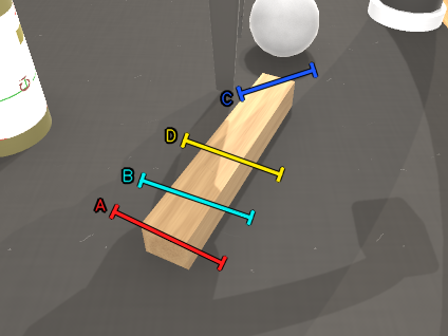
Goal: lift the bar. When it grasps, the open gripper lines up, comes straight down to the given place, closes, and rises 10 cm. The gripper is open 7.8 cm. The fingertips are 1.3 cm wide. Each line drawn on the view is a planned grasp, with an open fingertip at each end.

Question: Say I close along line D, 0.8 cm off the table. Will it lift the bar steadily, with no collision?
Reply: Yes
